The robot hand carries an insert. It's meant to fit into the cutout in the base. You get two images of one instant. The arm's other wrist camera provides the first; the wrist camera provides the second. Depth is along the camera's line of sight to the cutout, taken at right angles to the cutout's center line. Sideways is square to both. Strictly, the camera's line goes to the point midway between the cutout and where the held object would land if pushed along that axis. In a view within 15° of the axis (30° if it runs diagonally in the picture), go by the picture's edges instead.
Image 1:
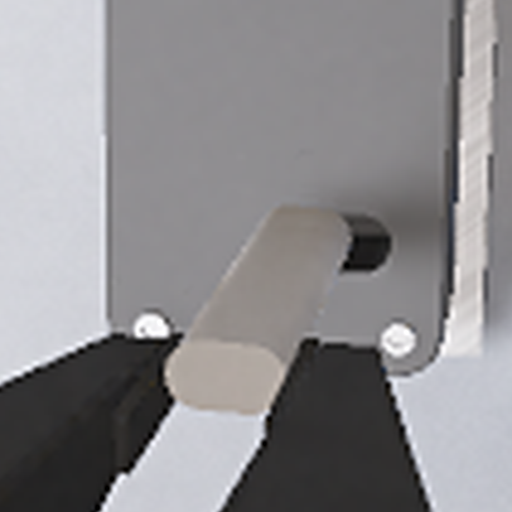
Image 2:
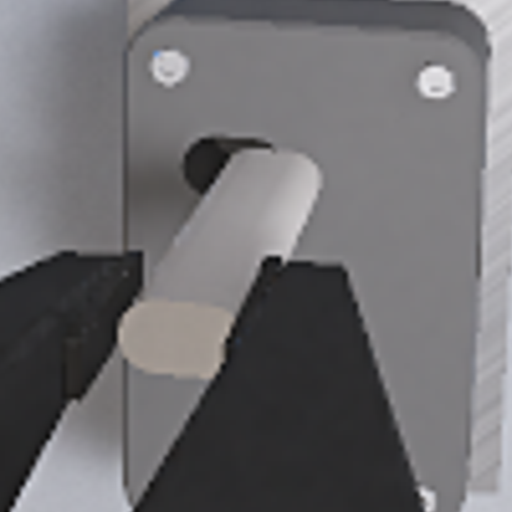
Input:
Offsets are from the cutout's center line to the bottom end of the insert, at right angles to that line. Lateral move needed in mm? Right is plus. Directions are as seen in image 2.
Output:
-4 mm
